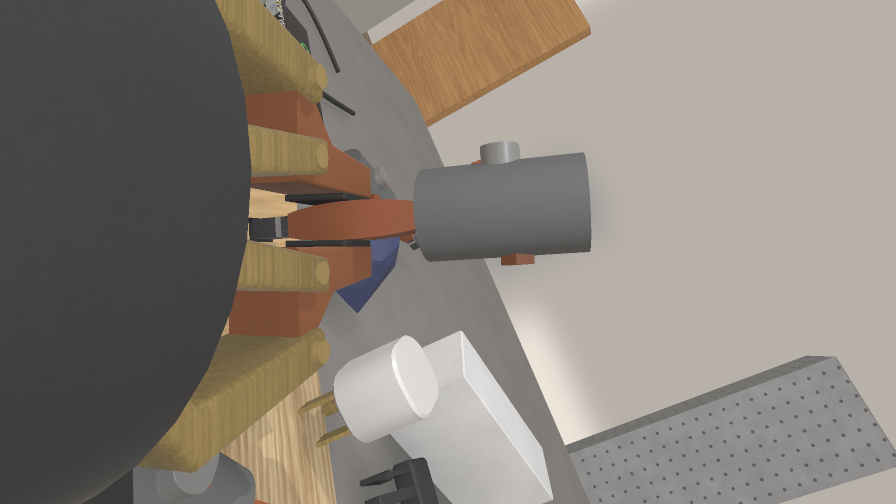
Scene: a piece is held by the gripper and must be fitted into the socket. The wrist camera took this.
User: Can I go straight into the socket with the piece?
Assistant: Yes. It's lined up and straight, so slide it straight in.
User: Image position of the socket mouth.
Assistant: [261, 230]
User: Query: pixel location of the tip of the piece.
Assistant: [262, 229]
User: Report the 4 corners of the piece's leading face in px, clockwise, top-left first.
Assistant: [252, 219], [271, 221], [272, 238], [253, 238]
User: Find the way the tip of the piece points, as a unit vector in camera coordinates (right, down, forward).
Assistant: [-0.97, 0.06, 0.22]
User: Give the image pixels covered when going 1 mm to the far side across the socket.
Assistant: 2.4
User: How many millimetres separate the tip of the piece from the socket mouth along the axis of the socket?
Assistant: 0.3 mm
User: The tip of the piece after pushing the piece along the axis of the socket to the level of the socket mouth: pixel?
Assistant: [261, 229]
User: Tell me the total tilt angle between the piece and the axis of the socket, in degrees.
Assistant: 2°
